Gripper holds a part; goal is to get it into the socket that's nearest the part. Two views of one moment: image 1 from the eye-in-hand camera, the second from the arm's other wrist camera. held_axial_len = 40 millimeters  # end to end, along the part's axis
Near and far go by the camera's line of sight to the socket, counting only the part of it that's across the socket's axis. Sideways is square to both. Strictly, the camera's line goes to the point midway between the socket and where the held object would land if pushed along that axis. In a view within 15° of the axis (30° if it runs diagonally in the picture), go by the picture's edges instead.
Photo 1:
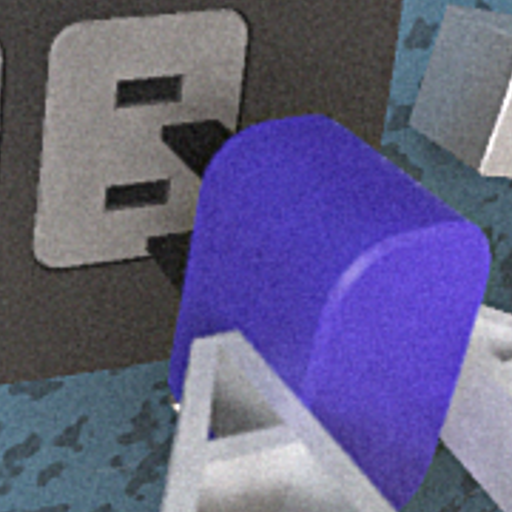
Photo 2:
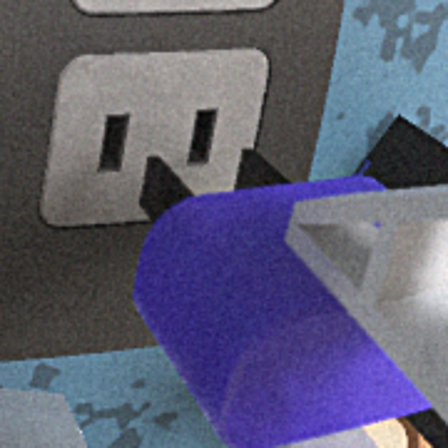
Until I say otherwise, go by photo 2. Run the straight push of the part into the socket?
Yes. It's lined up and straight, so push it straight in.
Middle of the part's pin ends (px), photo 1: (180, 183)
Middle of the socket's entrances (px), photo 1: (143, 144)
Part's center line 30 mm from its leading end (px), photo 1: (323, 338)
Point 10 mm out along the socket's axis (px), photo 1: (180, 183)
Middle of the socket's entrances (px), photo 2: (158, 140)
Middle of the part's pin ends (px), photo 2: (195, 174)
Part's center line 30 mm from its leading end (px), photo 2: (320, 310)
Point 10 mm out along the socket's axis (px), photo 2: (191, 175)
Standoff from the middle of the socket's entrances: 10.6 mm
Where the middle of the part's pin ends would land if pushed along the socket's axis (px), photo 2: (161, 138)
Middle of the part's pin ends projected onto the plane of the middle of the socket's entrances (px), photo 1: (141, 142)

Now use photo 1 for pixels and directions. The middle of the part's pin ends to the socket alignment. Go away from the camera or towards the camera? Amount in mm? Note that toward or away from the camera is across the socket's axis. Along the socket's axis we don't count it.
Away, 0.4 mm
